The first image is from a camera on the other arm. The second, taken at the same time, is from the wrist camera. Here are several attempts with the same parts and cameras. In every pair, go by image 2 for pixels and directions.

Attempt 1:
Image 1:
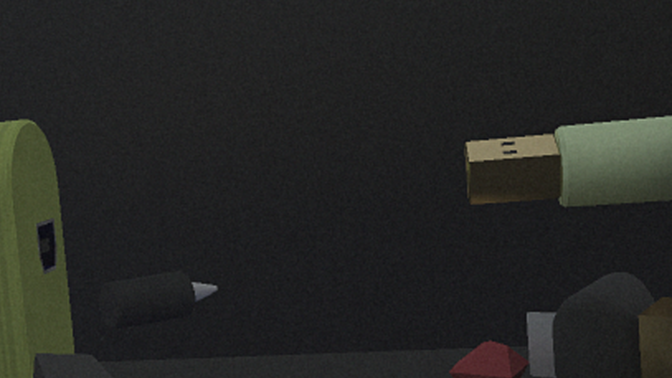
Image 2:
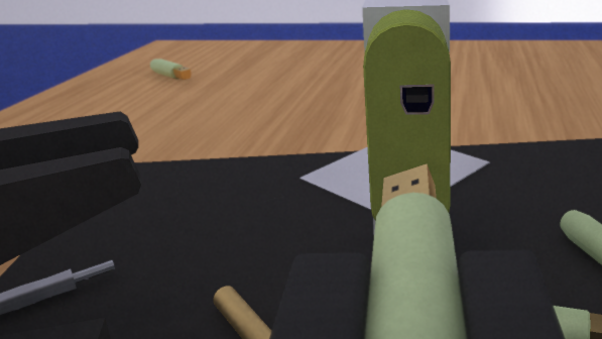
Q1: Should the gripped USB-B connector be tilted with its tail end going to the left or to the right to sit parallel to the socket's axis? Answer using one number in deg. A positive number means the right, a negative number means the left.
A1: 0
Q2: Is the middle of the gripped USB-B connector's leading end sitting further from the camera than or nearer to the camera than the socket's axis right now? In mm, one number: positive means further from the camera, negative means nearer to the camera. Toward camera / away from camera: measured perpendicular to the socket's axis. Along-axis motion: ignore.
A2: -6.9
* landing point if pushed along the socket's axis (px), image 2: (409, 77)
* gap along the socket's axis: 67.6 mm

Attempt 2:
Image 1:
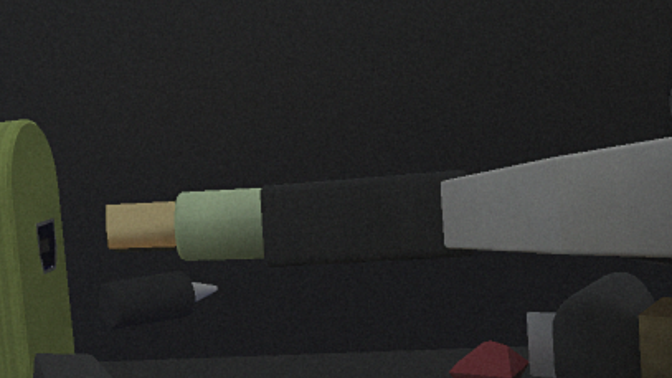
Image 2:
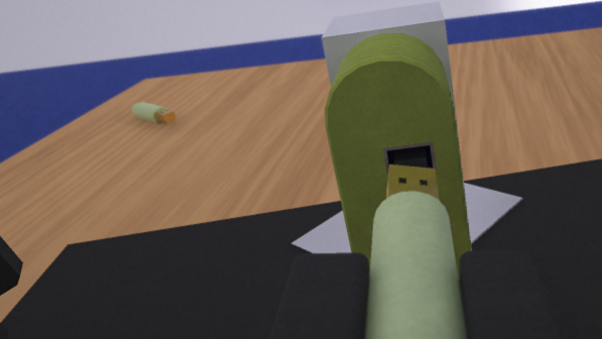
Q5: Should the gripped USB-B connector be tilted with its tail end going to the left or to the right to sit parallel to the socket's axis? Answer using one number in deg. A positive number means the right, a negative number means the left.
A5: -1
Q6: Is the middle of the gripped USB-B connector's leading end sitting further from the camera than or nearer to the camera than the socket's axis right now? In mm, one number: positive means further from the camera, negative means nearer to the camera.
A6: -2.1
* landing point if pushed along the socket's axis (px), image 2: (409, 156)
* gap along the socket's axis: 11.9 mm

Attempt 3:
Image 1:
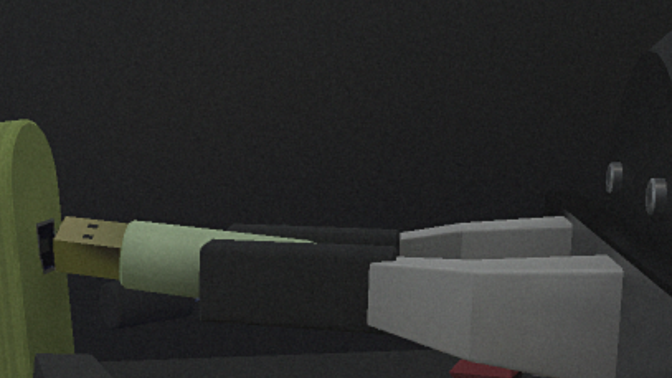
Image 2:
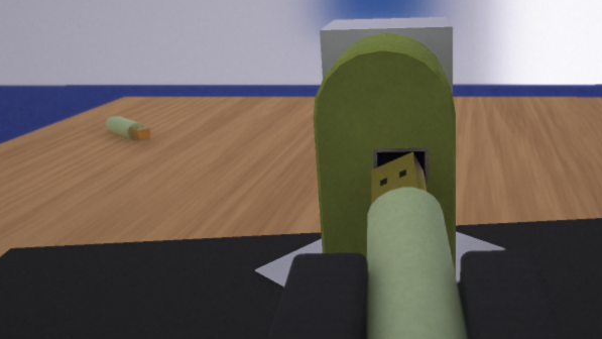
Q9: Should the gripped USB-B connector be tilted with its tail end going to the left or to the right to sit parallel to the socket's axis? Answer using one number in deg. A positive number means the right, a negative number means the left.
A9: -4
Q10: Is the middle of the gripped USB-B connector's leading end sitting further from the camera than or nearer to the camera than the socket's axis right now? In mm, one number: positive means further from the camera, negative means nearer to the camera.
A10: 0.0
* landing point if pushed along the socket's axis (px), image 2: (401, 172)
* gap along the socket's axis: 2.2 mm

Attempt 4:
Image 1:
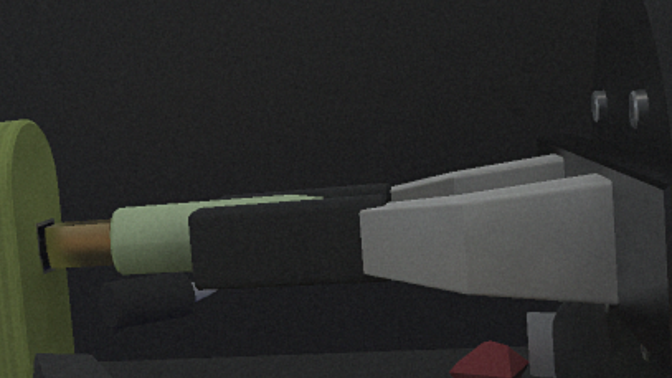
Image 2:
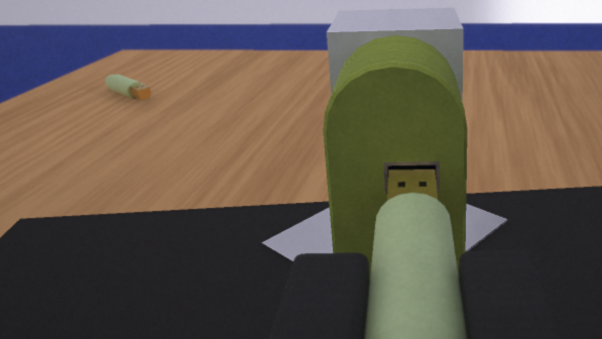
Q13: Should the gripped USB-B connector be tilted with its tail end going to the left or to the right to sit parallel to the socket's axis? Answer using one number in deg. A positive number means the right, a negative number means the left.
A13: 0
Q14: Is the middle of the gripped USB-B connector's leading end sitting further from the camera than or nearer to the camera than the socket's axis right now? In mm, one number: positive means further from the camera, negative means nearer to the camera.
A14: 0.0
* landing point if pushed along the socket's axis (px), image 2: (412, 185)
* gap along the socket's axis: 1.0 mm

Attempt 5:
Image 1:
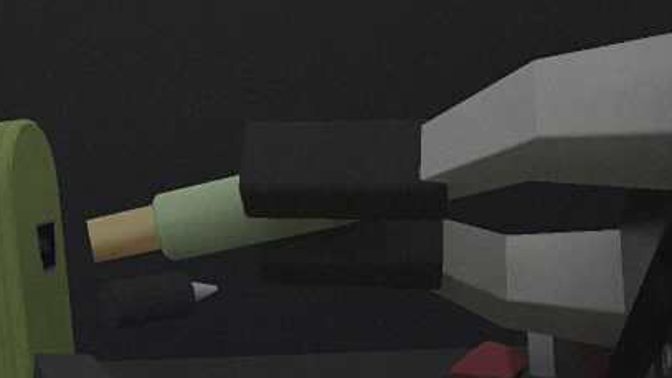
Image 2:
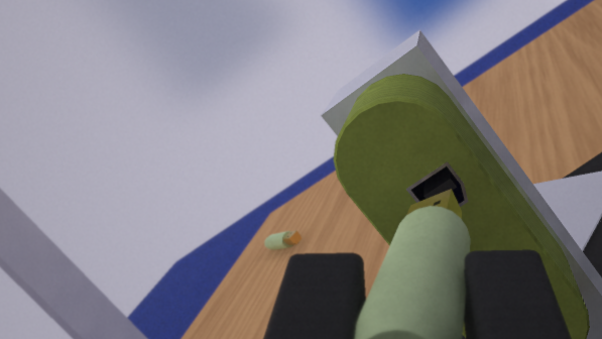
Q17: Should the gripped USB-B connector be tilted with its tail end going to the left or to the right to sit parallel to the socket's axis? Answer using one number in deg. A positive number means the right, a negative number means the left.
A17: +5
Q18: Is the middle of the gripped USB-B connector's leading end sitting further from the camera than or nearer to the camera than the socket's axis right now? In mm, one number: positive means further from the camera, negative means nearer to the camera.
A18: +0.1
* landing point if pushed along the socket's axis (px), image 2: (439, 193)
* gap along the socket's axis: 9.1 mm
